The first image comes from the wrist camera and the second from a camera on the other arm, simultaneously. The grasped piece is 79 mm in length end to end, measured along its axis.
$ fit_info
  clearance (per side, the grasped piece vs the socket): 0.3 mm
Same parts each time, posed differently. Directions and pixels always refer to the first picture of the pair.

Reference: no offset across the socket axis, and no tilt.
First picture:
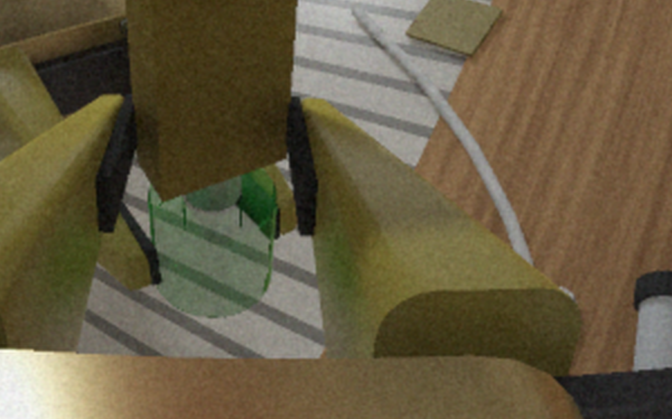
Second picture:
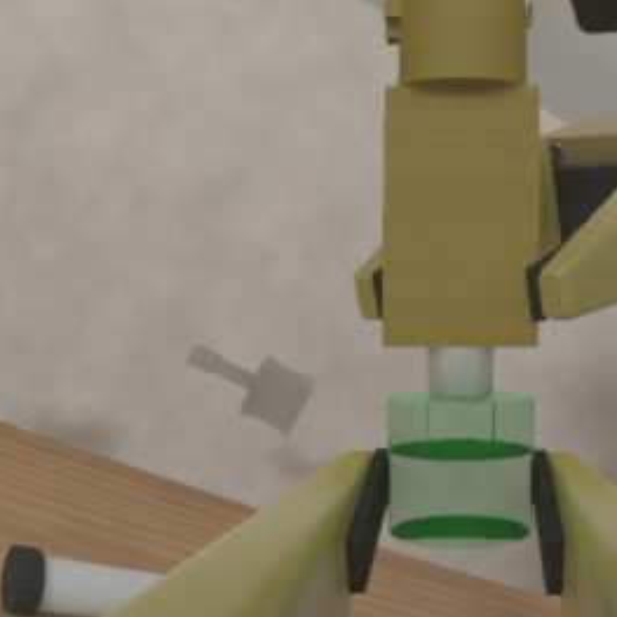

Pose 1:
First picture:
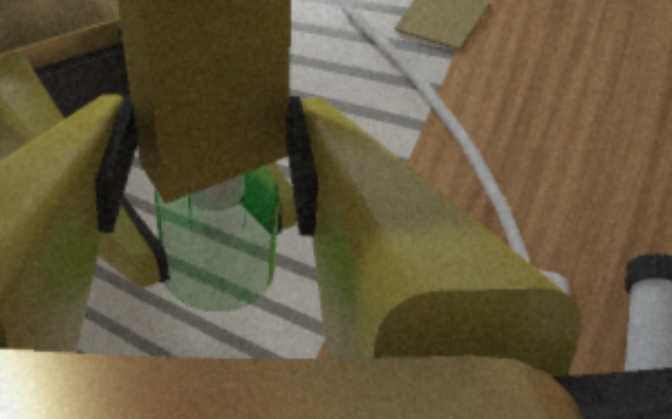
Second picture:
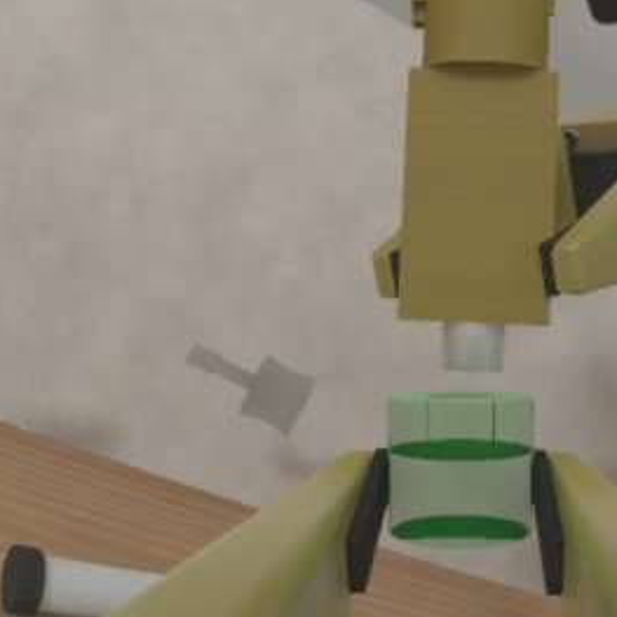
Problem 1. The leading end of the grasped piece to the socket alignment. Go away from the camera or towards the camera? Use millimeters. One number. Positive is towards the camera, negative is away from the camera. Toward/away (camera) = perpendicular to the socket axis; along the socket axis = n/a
-4.2
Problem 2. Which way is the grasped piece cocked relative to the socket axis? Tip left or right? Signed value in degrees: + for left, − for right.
-1.9
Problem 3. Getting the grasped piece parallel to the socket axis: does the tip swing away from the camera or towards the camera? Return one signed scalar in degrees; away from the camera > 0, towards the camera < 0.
-0.8
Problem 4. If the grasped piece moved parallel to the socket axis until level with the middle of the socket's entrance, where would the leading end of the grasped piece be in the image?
[216, 206]

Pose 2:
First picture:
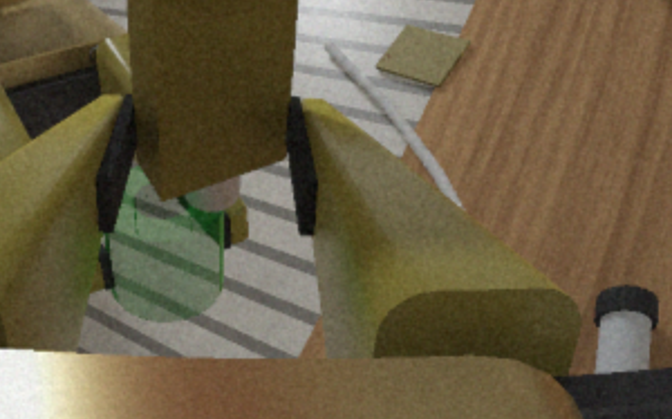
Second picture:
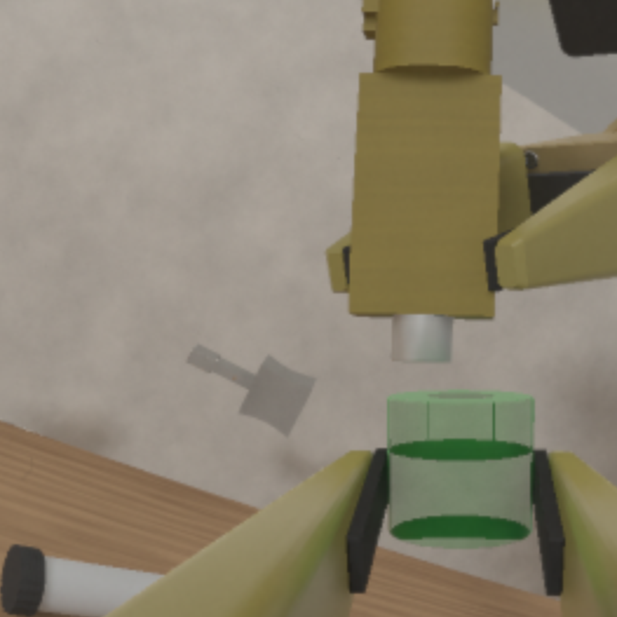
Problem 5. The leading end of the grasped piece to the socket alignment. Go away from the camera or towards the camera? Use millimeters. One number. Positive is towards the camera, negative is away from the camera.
-4.4
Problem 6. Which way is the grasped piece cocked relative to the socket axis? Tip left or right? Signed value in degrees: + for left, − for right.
0.1
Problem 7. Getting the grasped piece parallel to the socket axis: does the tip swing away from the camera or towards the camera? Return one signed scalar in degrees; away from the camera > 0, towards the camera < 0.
-4.0
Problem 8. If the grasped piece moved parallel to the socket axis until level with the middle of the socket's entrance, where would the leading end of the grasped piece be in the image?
[211, 212]
